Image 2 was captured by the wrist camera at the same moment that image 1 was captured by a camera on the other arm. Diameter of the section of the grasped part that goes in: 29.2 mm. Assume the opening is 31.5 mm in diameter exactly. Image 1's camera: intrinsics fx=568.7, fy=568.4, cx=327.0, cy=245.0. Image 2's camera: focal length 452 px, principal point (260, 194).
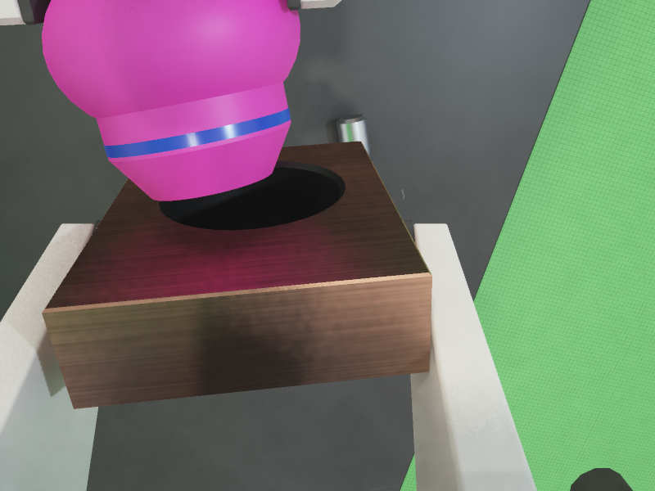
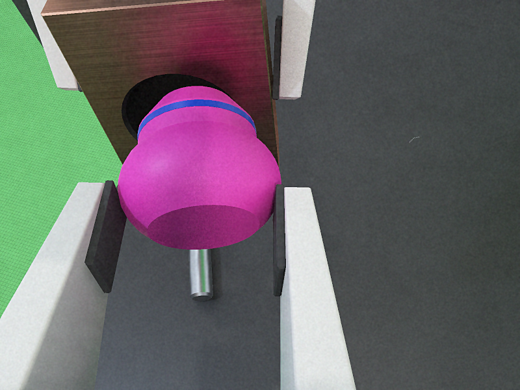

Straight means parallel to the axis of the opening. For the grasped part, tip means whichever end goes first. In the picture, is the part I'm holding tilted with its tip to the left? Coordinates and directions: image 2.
Yes
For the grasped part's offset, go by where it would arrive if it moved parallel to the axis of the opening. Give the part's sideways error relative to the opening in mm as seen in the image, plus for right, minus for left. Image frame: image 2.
+3.2 mm
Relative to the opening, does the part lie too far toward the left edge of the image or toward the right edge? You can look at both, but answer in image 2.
It lies too far toward the right edge.
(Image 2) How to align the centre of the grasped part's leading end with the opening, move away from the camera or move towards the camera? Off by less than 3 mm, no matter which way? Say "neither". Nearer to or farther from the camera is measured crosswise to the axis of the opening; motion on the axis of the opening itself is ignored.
Away
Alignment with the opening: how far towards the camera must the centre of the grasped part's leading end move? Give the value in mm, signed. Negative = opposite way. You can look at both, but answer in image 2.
-9.3
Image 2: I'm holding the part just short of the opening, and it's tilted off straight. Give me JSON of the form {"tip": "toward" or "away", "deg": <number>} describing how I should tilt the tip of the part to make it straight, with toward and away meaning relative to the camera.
{"tip": "away", "deg": 7}
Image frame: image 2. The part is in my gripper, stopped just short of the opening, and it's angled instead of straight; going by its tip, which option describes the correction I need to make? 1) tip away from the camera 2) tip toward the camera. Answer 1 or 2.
1
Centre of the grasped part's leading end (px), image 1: (212, 183)
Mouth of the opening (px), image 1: (253, 190)
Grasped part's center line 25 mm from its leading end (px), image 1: (173, 23)
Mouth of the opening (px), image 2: (182, 121)
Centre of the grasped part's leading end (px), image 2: (196, 112)
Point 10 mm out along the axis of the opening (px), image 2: (178, 148)
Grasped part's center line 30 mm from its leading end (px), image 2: (203, 217)
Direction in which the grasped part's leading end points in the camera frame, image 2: [-0.12, -0.89, 0.45]
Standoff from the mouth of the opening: 4.8 mm
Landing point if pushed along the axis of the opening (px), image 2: (198, 99)
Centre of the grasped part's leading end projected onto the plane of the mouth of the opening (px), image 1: (216, 210)
